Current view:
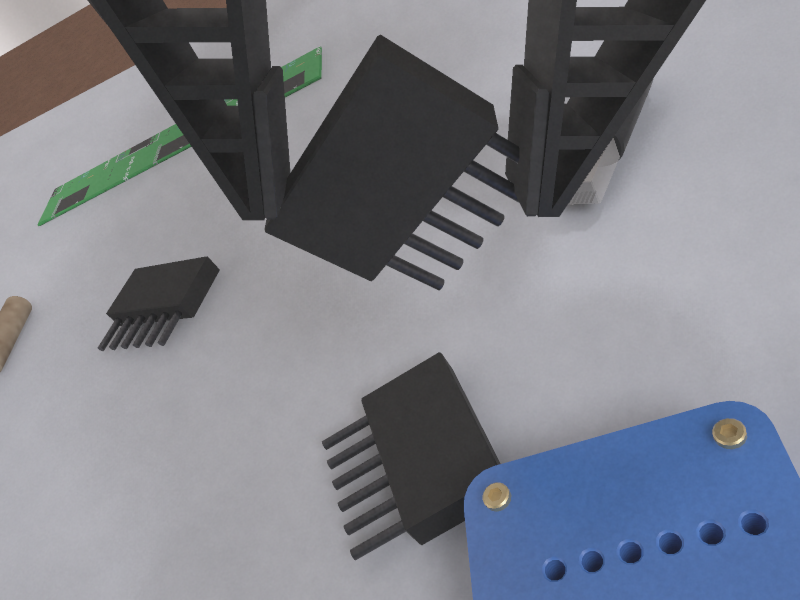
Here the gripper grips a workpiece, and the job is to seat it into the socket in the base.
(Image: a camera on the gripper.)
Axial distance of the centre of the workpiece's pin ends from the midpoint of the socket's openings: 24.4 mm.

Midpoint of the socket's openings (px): [649, 546]
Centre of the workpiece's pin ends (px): [489, 231]
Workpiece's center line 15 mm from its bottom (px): [406, 187]
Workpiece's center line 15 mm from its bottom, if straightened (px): [449, 156]
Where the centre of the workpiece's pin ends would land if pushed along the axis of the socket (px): [541, 330]
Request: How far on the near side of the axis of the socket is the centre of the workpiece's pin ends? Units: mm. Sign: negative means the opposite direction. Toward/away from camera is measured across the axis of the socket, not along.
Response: -41.8
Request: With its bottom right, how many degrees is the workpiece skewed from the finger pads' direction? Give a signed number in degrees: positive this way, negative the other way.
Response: +58
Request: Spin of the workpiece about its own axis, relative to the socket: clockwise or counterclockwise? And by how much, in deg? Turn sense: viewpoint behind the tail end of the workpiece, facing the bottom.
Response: 0 degrees
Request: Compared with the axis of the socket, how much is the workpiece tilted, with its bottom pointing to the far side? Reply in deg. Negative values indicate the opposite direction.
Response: -8
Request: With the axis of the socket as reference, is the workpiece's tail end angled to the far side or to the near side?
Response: Far side
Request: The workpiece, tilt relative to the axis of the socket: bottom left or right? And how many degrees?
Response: Right, 30 degrees
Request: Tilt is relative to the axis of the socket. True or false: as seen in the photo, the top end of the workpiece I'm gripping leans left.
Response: True
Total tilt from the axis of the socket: 31 degrees
